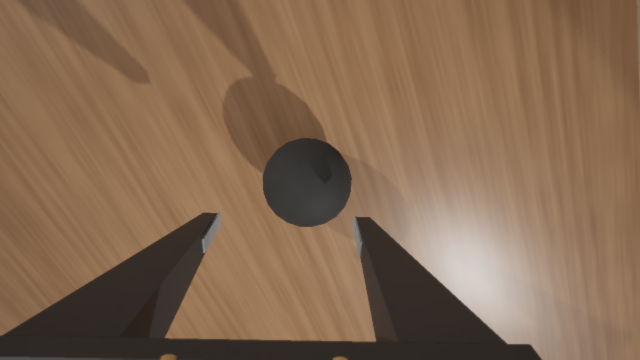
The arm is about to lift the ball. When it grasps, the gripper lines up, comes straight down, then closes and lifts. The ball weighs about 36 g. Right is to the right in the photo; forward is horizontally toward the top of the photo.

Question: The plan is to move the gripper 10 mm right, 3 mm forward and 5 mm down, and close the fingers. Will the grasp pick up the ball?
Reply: No
